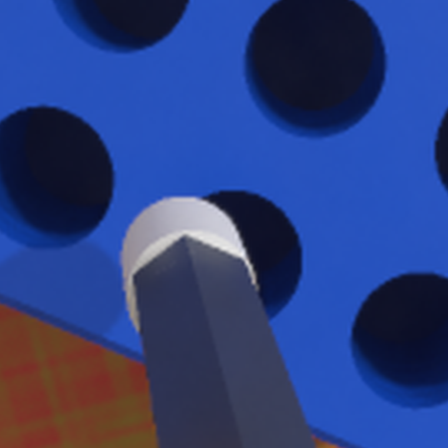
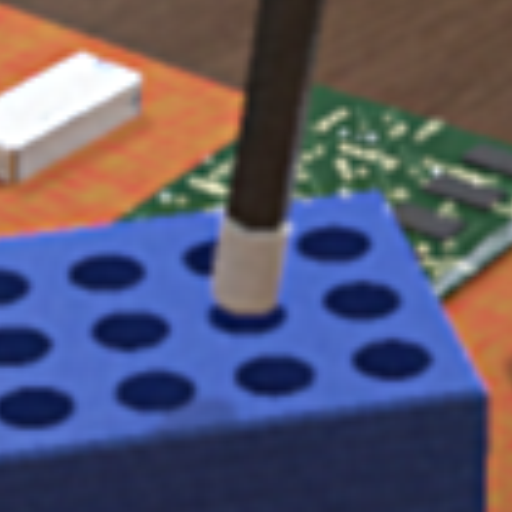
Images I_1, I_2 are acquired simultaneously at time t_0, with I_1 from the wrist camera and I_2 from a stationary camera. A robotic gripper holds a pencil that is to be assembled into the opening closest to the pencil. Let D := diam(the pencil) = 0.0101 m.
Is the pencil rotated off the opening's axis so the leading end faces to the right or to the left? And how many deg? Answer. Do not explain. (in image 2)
Left, 8 deg

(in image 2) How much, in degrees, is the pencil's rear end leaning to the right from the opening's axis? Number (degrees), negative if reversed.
8
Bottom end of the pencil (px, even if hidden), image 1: (181, 255)
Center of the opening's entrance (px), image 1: (233, 260)
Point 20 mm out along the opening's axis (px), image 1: (225, 296)
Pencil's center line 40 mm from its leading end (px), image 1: (217, 396)
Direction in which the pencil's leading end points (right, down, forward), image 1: [-0.09, -0.42, 0.90]
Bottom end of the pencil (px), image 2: (243, 300)
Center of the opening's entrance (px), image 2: (274, 375)
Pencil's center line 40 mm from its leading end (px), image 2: (281, 67)
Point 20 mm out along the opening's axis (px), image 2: (273, 261)
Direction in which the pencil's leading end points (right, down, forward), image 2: [-0.16, 0.90, 0.41]
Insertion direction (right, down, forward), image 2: [-0.02, 0.91, 0.42]
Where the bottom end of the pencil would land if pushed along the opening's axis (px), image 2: (244, 377)
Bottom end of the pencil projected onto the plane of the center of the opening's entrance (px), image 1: (190, 234)

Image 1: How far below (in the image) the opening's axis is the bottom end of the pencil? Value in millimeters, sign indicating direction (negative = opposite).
-2

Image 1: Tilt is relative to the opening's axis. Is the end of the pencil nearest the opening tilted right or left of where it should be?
left

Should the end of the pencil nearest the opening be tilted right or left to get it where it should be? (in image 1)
right
